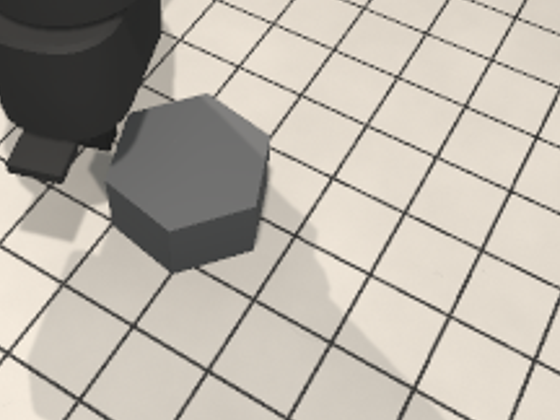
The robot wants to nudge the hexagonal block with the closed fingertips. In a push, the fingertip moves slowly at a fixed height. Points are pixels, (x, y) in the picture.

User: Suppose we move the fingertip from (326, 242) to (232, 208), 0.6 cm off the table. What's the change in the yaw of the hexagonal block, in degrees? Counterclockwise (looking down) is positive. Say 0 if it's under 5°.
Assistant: 0
